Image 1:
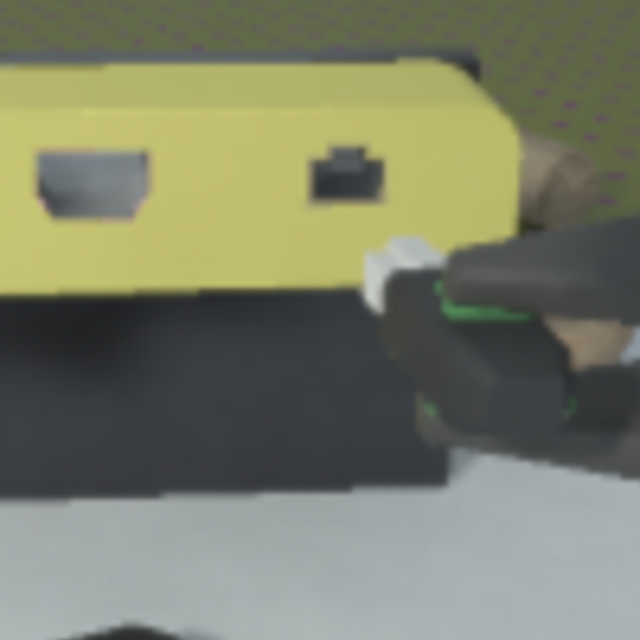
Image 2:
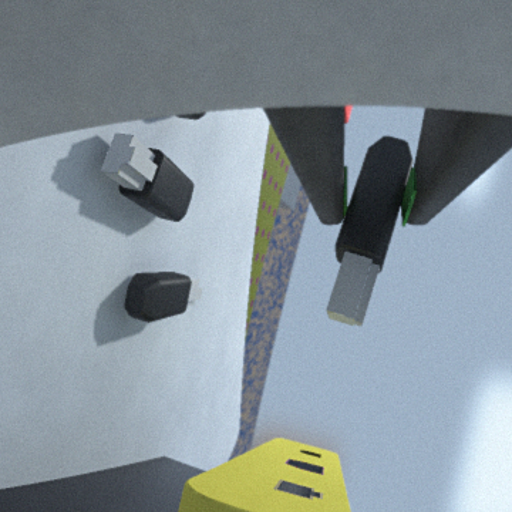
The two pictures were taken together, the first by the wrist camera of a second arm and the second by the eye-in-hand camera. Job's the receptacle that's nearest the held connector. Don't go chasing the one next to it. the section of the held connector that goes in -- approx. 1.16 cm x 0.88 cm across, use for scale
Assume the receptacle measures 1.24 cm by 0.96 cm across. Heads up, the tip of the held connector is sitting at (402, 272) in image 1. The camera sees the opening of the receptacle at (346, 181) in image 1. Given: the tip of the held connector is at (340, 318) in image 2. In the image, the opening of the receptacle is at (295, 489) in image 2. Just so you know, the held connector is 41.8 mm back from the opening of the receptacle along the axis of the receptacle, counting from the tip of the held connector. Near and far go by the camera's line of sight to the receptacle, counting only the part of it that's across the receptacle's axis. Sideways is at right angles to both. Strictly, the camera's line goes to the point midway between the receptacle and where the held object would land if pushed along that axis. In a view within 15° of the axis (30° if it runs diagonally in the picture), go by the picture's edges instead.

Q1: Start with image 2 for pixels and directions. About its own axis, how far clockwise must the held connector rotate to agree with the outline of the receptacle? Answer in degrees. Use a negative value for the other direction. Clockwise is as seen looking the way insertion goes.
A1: -2
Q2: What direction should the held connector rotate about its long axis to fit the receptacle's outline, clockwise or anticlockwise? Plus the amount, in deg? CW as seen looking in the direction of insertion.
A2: 2° anticlockwise
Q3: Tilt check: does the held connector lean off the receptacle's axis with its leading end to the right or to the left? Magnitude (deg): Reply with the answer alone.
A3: 2° left
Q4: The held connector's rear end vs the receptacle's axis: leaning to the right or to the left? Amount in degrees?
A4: 2° right
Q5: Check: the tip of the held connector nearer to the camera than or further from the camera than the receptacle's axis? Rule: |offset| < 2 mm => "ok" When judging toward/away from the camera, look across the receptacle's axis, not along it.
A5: ok
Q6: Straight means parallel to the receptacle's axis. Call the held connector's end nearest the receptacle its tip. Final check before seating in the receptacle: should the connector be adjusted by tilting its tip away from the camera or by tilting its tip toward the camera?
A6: It should be adjusted by tilting its tip 4° toward the camera.
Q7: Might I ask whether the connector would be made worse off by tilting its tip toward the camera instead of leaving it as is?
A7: No
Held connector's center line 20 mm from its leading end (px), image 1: (446, 320)
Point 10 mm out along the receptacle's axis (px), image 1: (358, 200)
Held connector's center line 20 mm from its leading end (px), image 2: (364, 243)
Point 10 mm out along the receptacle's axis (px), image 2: (306, 448)
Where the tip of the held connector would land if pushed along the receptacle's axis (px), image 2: (294, 489)
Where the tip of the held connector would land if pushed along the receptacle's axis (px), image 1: (347, 181)
